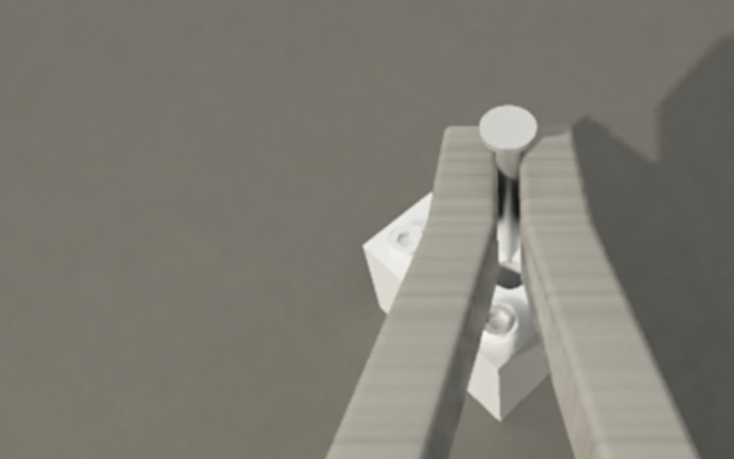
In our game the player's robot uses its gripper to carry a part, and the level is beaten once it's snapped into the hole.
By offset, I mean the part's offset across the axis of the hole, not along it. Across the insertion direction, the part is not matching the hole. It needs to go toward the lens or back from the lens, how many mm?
Back from the lens, 1 mm.
